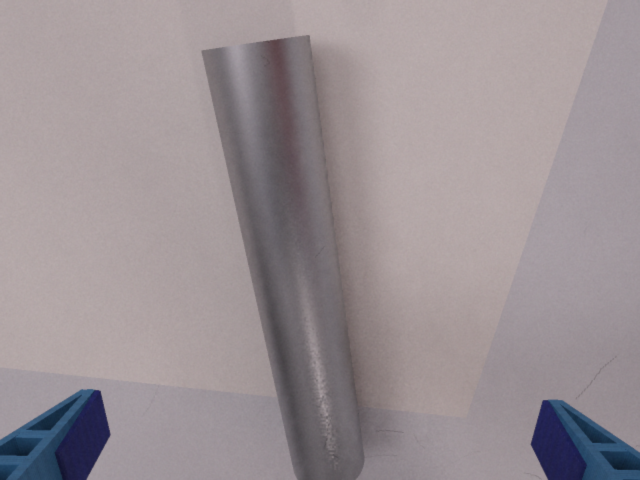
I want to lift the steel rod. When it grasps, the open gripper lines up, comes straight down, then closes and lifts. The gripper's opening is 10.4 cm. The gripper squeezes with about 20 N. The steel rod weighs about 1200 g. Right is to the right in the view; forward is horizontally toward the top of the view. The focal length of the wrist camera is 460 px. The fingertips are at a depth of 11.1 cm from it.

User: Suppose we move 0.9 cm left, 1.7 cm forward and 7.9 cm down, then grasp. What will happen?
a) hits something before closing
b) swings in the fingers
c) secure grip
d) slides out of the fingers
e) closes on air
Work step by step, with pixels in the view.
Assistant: Open fingertips: (165, 224) and (436, 229)
Their height above the table: 0.8 cm
Way in: clear.
The fingers overlap it by 2.6 cm from their tips.
Width at the pads: 3.5 cm
Once gripped, the pads press on it about 5° from head-on.
Weight: about 1200 g
Center of mass: (299, 293), 2.4 cm horizontally from the middle of where it's gripped
That's more twist than the pads can resist.
Answer: b

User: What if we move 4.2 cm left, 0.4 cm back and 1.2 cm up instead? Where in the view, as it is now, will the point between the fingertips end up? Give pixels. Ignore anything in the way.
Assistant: (133, 468)

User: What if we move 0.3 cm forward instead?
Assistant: (320, 406)

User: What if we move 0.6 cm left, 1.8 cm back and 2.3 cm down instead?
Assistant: (303, 403)

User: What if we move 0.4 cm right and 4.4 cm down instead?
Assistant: (333, 316)

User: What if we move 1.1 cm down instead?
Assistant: (320, 386)

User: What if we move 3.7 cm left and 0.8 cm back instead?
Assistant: (170, 440)

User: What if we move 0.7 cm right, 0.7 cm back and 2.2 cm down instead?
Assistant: (346, 376)

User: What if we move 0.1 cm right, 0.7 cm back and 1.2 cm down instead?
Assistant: (325, 403)
